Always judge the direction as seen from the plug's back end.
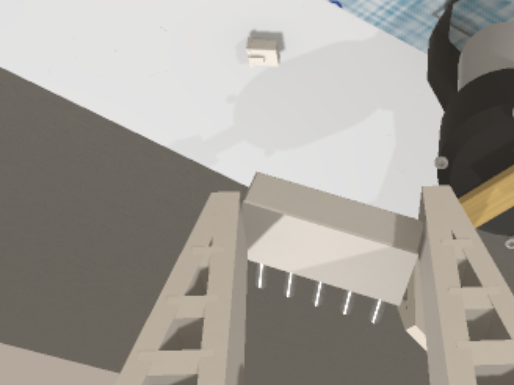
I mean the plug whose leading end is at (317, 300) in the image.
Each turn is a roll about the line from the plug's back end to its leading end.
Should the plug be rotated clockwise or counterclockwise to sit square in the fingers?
Counterclockwise
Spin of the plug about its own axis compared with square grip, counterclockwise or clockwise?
Clockwise
